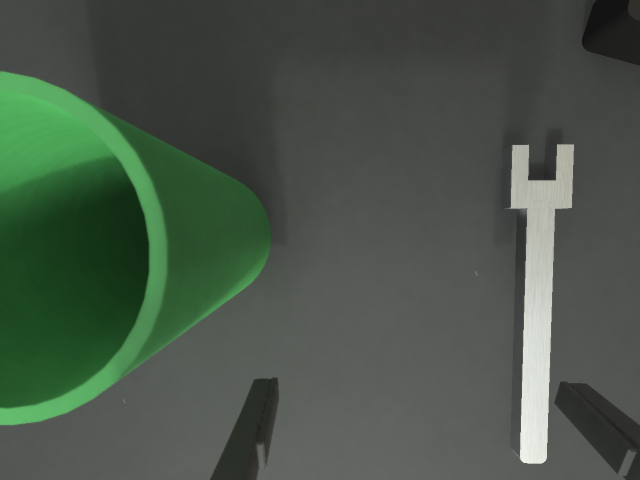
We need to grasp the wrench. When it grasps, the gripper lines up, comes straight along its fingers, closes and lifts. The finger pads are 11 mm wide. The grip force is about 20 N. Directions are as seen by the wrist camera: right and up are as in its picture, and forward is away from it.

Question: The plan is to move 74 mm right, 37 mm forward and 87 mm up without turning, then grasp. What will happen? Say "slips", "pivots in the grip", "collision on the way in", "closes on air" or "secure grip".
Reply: secure grip

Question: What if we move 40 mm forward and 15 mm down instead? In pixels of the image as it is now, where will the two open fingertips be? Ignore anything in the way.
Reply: [288, 378] and [494, 380]

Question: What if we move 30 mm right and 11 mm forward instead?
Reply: [350, 375] and [605, 378]
